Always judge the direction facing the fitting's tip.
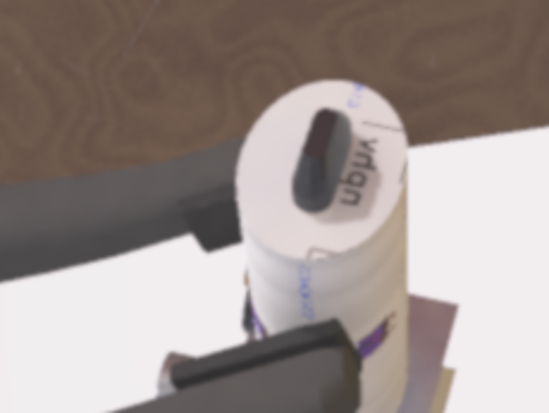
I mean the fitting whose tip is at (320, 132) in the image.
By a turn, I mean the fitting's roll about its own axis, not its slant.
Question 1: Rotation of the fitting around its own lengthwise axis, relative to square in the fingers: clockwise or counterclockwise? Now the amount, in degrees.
17 degrees clockwise
